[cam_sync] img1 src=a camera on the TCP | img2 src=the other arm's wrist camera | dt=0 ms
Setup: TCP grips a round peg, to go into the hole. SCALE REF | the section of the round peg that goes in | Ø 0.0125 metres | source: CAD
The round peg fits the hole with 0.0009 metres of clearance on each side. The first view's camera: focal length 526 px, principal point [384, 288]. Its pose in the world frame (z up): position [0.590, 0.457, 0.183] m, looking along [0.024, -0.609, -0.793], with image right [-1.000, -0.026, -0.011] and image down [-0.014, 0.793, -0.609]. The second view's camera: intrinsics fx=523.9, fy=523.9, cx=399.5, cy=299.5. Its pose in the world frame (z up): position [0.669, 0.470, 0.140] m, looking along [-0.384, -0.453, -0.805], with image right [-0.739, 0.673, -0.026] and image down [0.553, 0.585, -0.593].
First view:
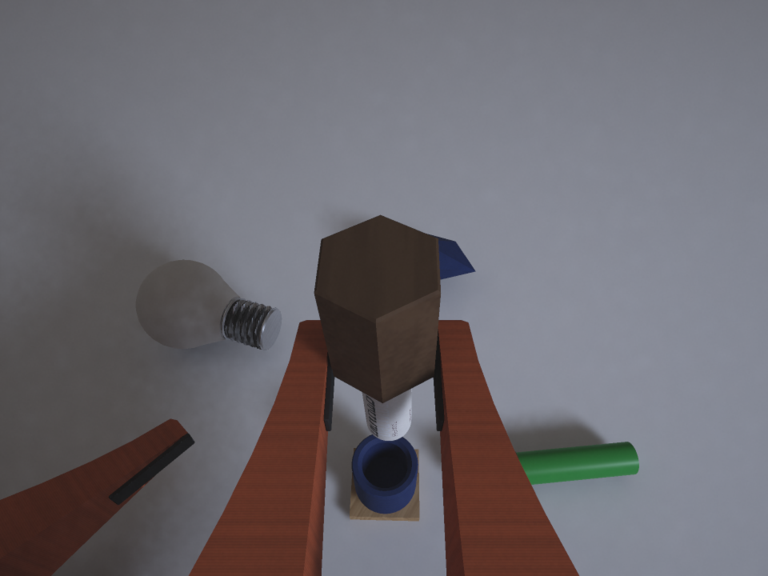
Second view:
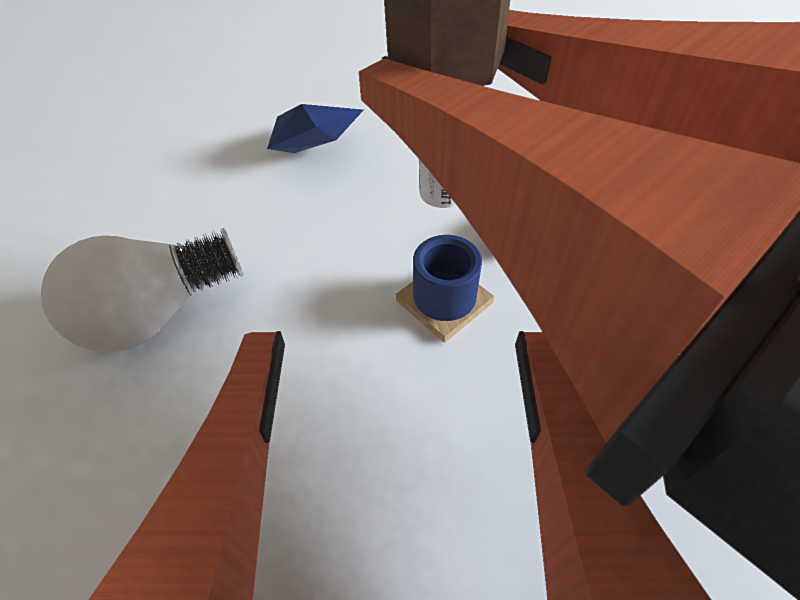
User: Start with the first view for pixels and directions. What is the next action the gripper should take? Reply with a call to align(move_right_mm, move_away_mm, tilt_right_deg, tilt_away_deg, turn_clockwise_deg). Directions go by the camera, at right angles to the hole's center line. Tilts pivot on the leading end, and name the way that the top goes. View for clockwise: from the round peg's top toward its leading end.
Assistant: align(-1.4, -4.4, 1, 0, 0)

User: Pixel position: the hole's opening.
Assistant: [384, 463]

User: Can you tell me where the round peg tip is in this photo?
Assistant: [388, 420]

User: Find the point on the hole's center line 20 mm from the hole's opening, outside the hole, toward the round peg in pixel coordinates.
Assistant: [384, 438]

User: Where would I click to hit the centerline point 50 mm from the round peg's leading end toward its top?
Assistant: [382, 320]

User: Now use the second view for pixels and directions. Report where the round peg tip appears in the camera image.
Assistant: [442, 193]

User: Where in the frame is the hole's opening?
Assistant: [447, 258]

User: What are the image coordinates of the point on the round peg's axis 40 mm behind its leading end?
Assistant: [447, 49]

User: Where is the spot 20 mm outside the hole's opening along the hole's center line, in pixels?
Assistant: [451, 209]

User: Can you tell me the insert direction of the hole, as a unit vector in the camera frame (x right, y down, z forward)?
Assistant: [0.03, 0.59, 0.80]

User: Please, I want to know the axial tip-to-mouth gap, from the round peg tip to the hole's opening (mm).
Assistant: 22 mm

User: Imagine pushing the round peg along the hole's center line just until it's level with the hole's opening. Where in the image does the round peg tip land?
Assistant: [439, 248]

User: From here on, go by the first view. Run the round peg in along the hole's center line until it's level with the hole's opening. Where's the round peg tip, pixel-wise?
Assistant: [389, 449]

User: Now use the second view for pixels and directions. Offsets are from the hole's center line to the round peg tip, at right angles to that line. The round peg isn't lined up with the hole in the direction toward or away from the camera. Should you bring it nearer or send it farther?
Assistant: Nearer
